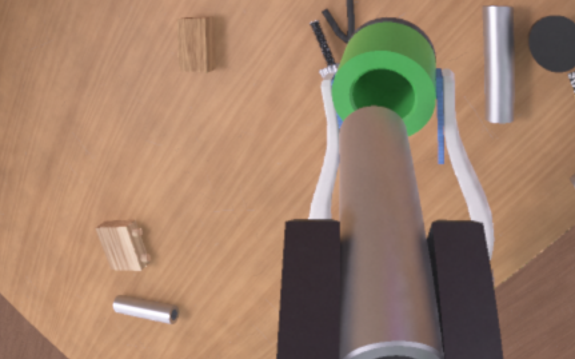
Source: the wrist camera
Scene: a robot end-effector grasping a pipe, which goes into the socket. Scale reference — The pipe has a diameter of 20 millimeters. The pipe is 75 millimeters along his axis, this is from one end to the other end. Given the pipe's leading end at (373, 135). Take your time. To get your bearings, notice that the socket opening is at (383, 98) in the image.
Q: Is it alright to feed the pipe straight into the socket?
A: Not yet. Swing the pipe's tail end 10° to the left, pivoting on its leading end. Move the pipe 0.9 mm to the right and 2.5 mm nearer to the camera. Then slide it straight in.
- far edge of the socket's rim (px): (378, 123)
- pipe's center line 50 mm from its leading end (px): (385, 267)
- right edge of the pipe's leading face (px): (406, 138)
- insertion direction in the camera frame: [0.20, -0.74, 0.64]
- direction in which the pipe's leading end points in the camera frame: [0.03, -0.75, 0.66]
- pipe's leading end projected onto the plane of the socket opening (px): (379, 103)
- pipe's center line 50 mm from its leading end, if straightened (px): (345, 265)
